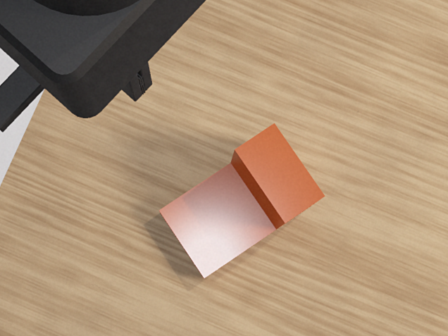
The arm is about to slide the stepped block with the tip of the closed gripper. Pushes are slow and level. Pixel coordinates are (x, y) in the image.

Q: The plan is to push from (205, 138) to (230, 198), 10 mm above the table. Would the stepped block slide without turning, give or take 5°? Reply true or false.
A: false
